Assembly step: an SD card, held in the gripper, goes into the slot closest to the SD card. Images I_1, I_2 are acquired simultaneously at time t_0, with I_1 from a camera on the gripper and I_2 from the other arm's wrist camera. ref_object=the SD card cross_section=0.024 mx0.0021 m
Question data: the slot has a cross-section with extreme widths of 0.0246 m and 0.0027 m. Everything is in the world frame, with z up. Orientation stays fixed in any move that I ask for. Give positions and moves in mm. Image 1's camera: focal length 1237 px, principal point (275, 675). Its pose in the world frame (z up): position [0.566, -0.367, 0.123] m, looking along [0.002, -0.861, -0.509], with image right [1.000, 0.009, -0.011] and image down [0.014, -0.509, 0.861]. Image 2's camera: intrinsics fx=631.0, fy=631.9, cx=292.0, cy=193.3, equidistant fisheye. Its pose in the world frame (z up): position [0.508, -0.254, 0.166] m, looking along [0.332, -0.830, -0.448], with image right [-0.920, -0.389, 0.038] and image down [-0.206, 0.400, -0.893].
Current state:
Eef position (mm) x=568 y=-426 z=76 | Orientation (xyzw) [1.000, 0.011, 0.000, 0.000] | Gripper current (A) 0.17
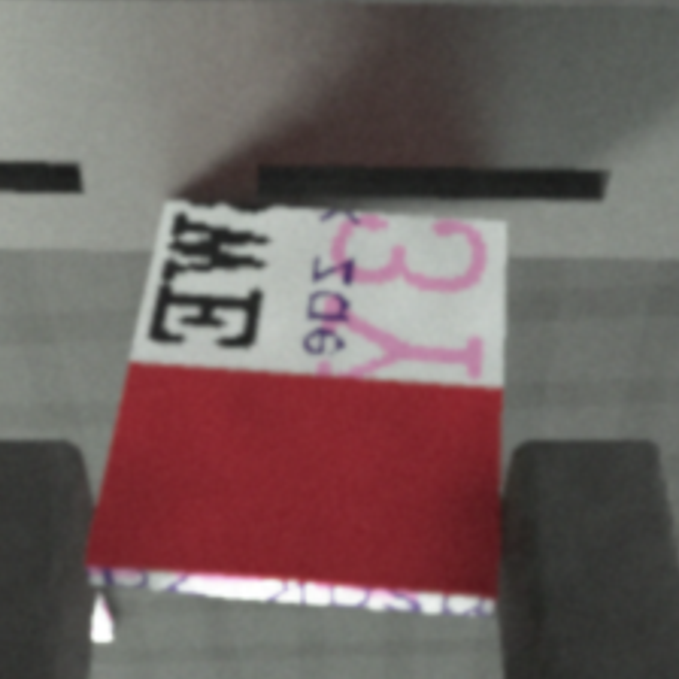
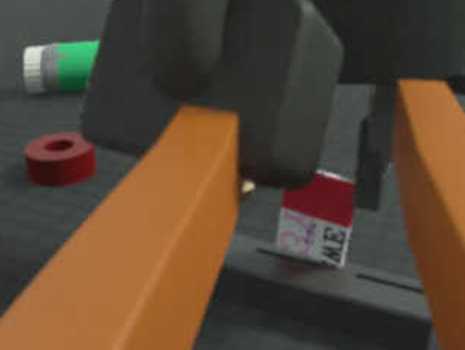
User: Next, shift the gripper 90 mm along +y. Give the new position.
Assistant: x=568 y=-336 z=76
